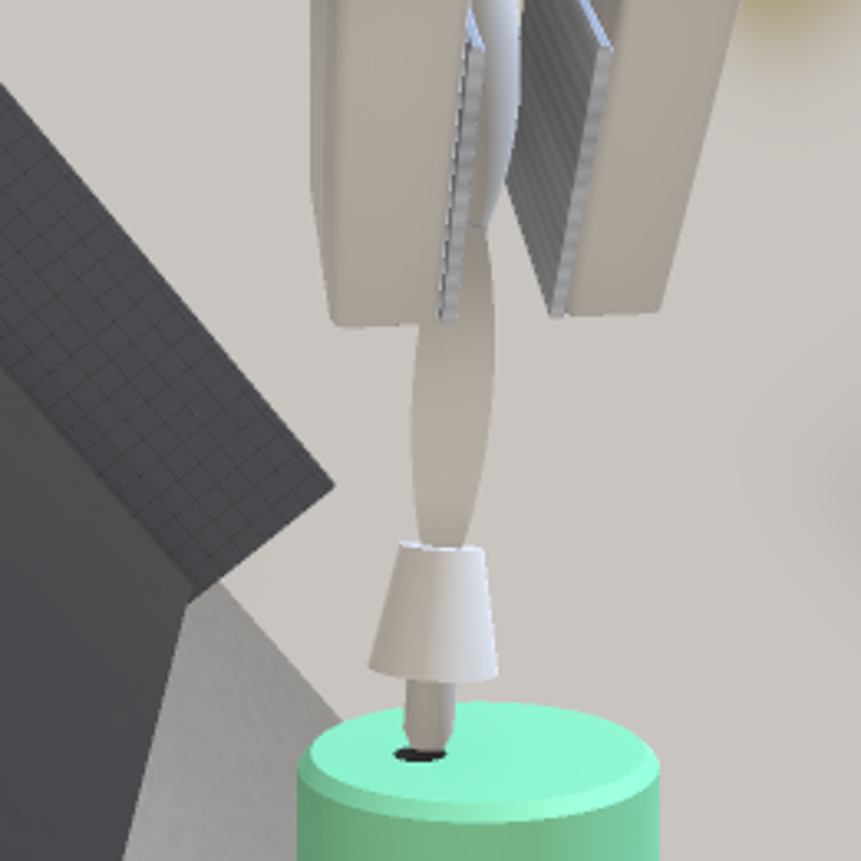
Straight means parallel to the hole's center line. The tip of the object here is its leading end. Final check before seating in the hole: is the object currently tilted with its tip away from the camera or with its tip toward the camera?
It is tilted with its tip 3° toward the camera.
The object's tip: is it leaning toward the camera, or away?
toward
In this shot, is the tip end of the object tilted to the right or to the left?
It's tilted to the left.
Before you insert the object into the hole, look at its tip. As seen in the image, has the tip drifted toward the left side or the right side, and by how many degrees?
The left side, 4 degrees
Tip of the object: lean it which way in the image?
Right
